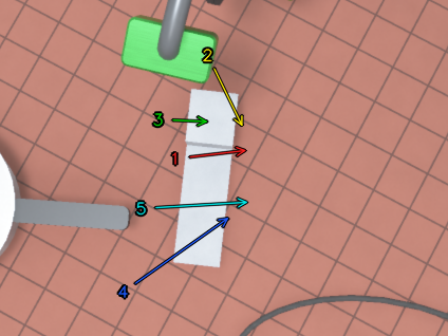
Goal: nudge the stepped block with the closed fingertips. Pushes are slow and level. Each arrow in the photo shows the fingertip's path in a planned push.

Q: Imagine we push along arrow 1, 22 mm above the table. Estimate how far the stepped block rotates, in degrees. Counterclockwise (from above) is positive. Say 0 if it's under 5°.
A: 0
